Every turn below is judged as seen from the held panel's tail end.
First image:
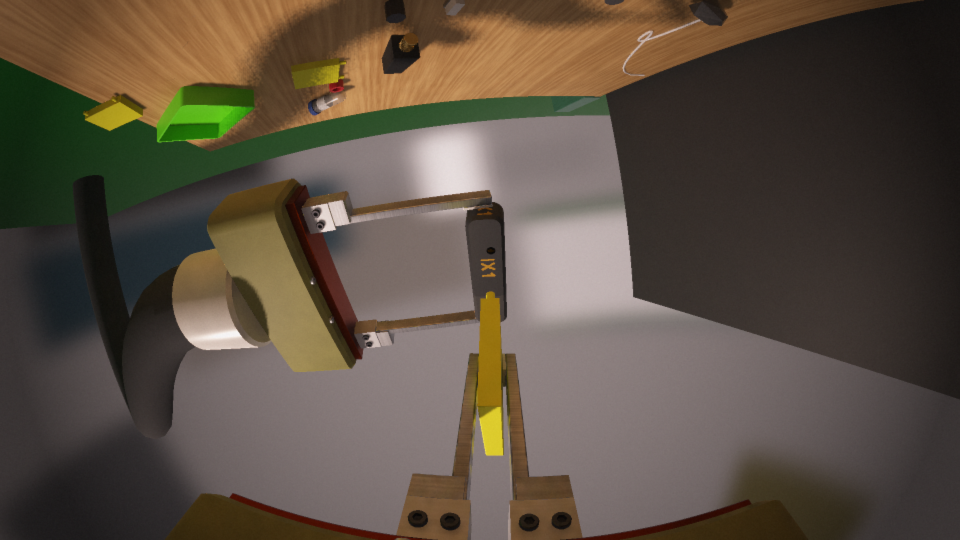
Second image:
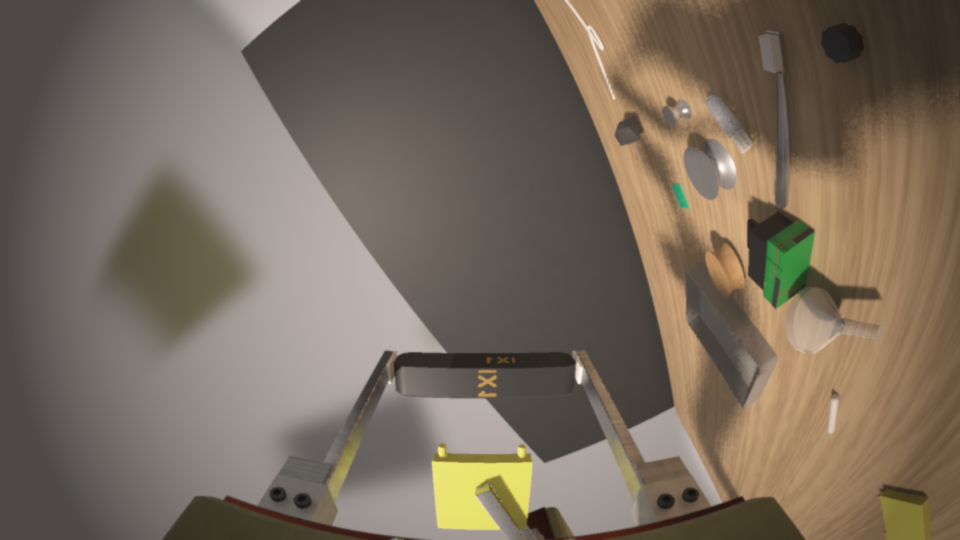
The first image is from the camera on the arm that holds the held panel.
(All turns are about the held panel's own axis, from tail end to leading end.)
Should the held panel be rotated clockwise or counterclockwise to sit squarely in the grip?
clockwise
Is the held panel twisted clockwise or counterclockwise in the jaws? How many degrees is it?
counterclockwise, 2.8 degrees
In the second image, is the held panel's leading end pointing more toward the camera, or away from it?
toward
